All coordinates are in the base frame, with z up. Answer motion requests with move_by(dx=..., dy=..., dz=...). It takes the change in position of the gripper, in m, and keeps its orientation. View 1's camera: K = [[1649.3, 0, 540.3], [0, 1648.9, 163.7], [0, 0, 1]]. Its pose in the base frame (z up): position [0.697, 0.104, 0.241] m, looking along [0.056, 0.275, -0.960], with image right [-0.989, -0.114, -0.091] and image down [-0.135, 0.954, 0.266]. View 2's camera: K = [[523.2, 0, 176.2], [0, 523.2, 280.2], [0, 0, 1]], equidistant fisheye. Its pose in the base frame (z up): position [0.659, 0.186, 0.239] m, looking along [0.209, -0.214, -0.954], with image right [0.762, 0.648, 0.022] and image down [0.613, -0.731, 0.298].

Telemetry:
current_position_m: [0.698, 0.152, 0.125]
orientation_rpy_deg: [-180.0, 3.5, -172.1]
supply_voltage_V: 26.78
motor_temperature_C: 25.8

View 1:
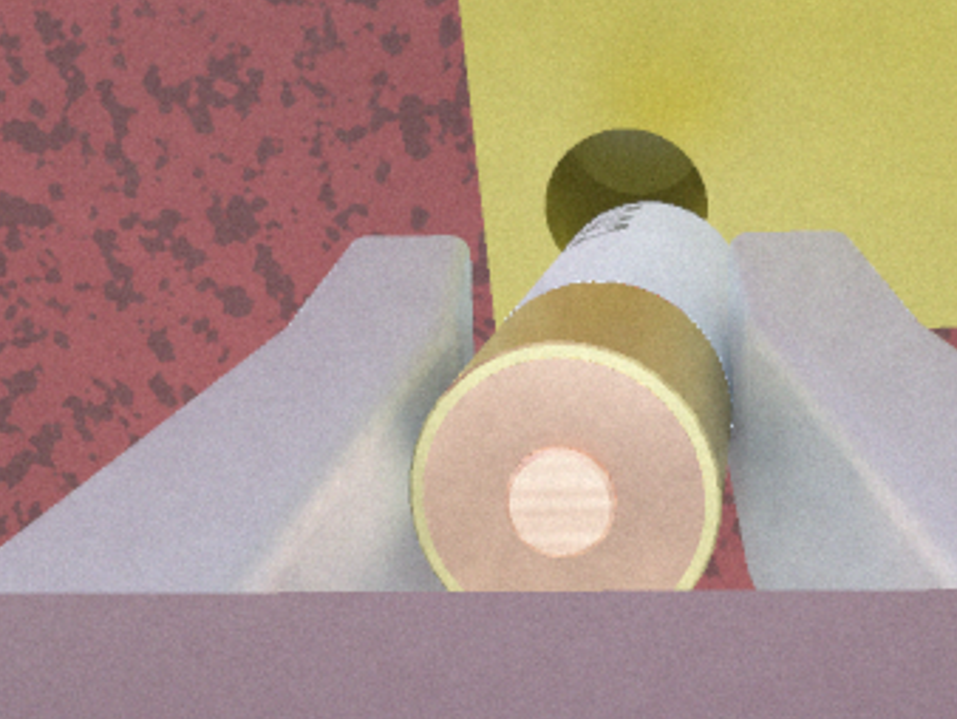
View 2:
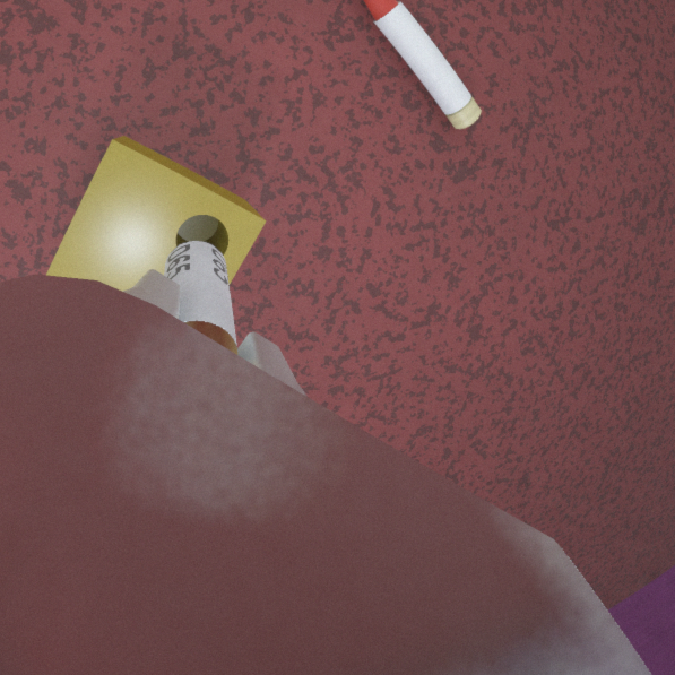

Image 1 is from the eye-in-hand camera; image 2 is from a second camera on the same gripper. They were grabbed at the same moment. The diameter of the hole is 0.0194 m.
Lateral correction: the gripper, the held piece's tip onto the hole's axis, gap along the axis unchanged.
move_by(dx=0.003, dy=0.003, dz=0.000)
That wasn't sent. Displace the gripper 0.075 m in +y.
move_by(dx=0.000, dy=0.075, dz=0.000)
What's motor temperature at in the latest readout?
25.8 C
